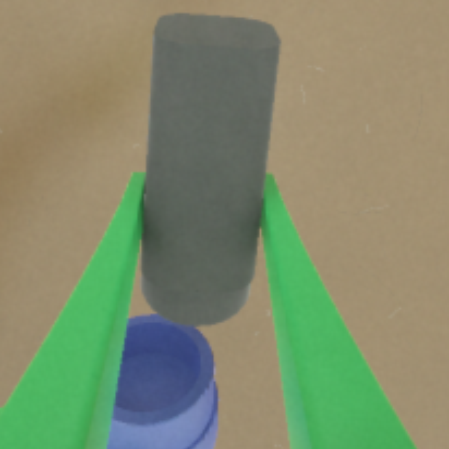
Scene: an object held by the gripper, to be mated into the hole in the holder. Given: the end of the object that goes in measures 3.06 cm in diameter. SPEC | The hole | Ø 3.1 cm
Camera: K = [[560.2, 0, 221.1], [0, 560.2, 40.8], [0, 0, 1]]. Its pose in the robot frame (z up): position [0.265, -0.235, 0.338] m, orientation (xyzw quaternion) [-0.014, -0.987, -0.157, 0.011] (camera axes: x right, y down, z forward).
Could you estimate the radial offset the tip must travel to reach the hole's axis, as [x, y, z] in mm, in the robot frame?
[13.5, -0.7, 0.8]

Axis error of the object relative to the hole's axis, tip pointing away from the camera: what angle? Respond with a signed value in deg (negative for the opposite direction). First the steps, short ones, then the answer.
If it were straight, the object would be seen about 49° from end-on
It's seen about 52° from end-on
Its back end leans 52 - 49 = 3° farther from the camera, so its tip points closer to the camera
Answer: -3

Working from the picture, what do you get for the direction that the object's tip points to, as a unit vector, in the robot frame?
[0.11, 0.99, 0.06]

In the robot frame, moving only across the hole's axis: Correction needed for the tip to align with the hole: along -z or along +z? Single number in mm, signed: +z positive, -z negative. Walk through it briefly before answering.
Move right ≈ -13.6 mm, along [-1.00, 0.05, -0.06]
Move farther from the camera ≈ 0.1 mm, along [0.06, 0.02, -1.00]
z: -13.6 × -0.06 + 0.1 × -1.0 = 0.7 mm
Answer: +0.7

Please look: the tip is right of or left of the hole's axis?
right

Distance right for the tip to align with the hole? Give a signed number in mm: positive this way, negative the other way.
-13.6

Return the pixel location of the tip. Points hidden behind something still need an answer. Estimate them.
(195,288)

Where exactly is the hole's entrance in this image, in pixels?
(148,363)

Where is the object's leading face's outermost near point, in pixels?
(197,326)

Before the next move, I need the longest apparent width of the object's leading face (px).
103

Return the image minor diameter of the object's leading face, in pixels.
70

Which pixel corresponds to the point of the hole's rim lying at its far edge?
(149,322)

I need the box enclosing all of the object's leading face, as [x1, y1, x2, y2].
[143, 256, 246, 326]

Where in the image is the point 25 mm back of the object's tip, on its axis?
(201,208)

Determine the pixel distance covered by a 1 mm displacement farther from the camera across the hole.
2.9

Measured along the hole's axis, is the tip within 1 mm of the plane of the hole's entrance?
no

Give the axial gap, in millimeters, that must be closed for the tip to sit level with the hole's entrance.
25.9 mm

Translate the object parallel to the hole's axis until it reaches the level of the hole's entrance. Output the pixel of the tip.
(194,360)
